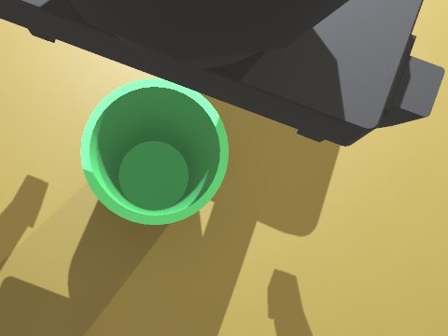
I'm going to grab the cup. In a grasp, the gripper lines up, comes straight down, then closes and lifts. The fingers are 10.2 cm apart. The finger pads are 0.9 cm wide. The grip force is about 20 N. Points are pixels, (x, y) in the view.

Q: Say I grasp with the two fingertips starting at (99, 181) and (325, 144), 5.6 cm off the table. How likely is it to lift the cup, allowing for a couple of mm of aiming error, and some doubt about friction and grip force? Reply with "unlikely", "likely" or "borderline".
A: unlikely
